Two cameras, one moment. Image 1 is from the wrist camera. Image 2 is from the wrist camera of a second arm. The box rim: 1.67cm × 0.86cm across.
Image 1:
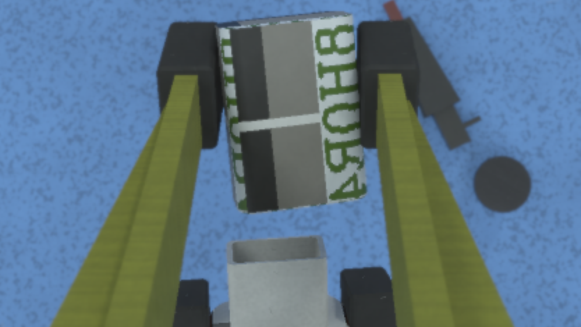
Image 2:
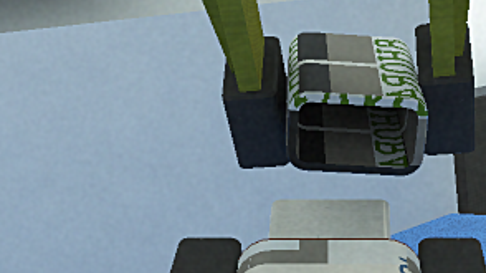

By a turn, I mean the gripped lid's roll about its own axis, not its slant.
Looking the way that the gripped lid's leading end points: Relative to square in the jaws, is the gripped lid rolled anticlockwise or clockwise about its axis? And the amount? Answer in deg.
10.2° anticlockwise
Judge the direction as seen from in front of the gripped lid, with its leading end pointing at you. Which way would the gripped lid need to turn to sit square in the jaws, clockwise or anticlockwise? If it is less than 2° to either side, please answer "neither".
anticlockwise
